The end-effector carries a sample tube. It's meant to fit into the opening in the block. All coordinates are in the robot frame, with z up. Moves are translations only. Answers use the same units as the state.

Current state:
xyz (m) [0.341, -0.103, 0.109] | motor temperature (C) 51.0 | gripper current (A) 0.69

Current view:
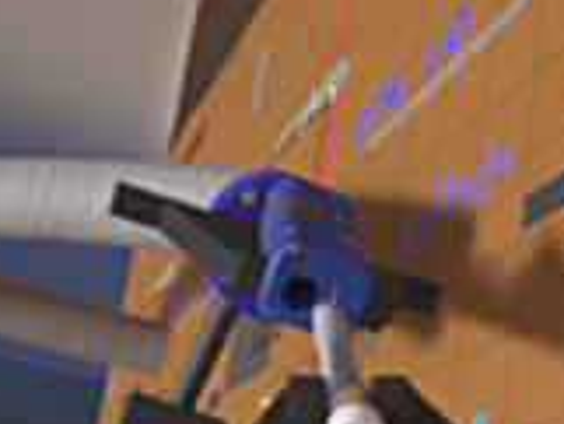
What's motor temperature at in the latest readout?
51.0 C
